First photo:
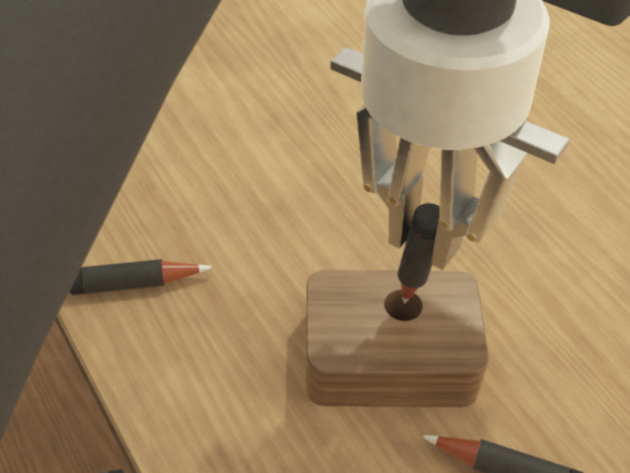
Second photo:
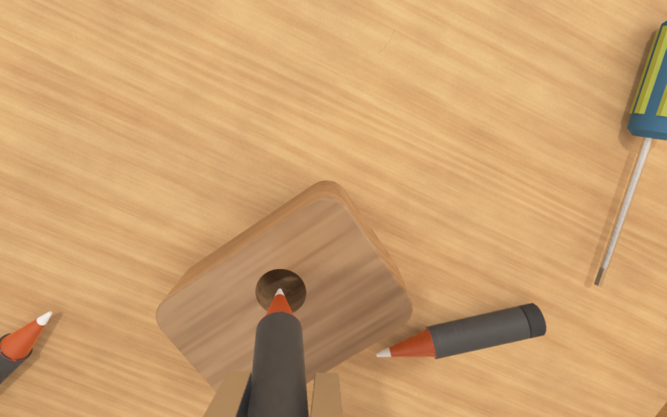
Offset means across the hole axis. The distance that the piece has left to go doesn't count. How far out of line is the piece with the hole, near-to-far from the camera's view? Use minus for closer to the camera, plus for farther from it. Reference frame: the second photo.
-1.5 mm

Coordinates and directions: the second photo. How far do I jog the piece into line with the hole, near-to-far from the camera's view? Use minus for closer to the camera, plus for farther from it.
+1.5 mm

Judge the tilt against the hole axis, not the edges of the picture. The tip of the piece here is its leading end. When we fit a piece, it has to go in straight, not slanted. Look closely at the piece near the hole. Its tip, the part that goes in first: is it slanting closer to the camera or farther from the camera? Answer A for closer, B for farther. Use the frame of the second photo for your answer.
A

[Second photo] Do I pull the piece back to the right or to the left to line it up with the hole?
right

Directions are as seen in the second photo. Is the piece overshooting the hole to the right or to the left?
left

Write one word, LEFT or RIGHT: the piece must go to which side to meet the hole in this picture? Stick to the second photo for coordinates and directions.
RIGHT

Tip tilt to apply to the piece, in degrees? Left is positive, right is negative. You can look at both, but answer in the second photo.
-7°
